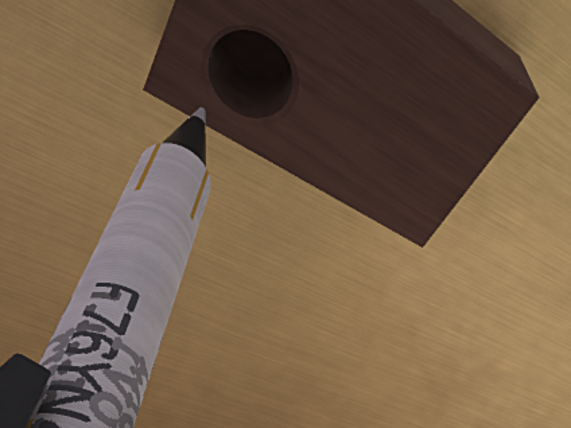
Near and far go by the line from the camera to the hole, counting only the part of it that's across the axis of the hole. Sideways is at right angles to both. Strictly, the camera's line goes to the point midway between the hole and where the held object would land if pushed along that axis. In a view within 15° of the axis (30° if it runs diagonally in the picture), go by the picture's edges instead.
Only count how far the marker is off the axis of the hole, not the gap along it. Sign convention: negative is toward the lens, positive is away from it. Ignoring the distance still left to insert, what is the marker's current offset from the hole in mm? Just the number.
10
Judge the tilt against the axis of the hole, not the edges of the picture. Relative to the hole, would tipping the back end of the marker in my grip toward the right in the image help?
Yes
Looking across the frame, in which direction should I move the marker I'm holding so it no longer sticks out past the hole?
To the right.
